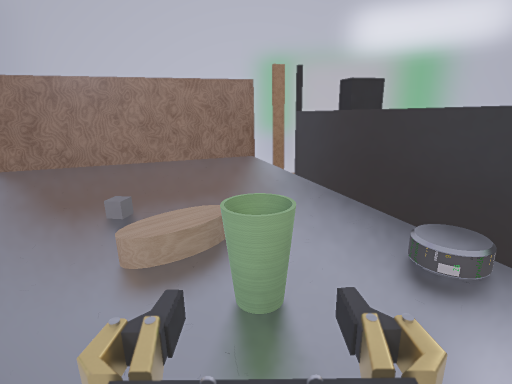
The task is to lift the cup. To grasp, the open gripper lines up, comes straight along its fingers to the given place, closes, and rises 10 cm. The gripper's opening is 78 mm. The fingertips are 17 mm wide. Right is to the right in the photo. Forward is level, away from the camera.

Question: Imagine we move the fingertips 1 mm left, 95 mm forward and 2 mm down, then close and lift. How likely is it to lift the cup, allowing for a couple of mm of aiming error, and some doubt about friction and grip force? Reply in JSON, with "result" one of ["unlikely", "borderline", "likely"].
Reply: {"result": "unlikely"}
